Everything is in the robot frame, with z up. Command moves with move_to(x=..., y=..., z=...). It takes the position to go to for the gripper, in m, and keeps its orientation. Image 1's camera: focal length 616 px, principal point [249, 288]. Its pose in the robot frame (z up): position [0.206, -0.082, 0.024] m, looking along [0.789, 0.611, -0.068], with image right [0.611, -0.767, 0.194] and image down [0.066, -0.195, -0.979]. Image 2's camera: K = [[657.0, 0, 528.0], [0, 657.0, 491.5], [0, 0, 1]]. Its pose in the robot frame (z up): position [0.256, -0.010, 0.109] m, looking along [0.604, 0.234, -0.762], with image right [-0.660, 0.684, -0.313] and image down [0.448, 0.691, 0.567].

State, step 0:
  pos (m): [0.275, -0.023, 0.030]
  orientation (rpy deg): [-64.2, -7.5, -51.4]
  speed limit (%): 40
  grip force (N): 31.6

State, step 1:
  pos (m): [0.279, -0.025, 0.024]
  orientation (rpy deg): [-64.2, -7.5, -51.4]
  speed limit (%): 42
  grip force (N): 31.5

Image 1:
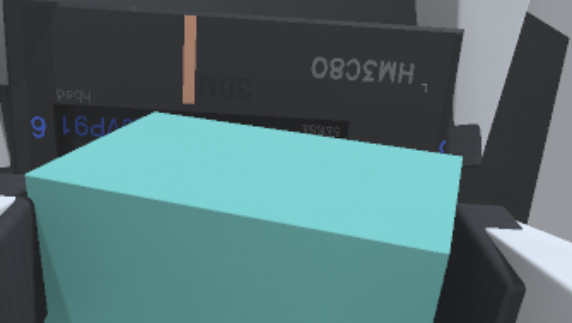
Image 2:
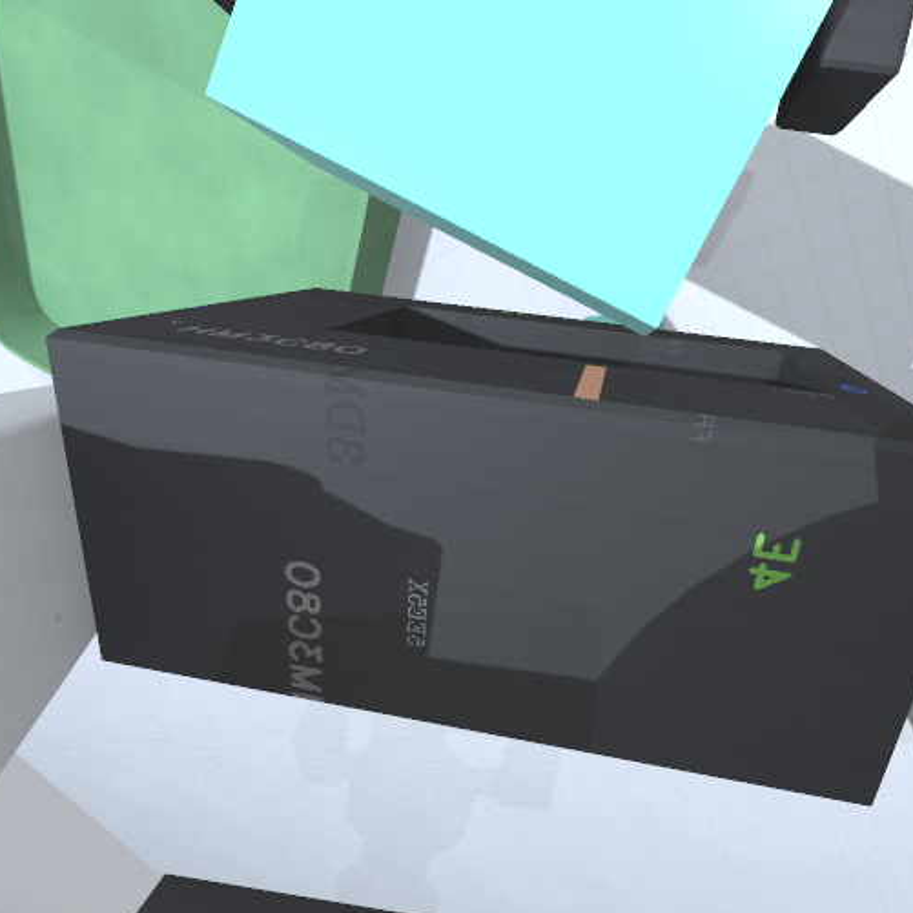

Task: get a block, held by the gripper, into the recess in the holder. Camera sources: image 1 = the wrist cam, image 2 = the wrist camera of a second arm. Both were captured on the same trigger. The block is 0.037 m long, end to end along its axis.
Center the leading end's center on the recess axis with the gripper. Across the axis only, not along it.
move_to(x=0.268, y=-0.012, z=0.022)
